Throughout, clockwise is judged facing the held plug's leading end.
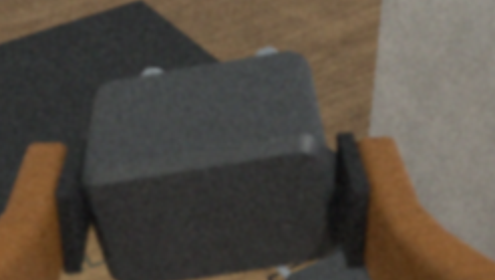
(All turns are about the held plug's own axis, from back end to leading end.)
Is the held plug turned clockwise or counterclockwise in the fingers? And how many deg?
10.1 degrees clockwise
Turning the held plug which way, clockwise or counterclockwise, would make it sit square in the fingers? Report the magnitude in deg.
10.1 degrees counterclockwise
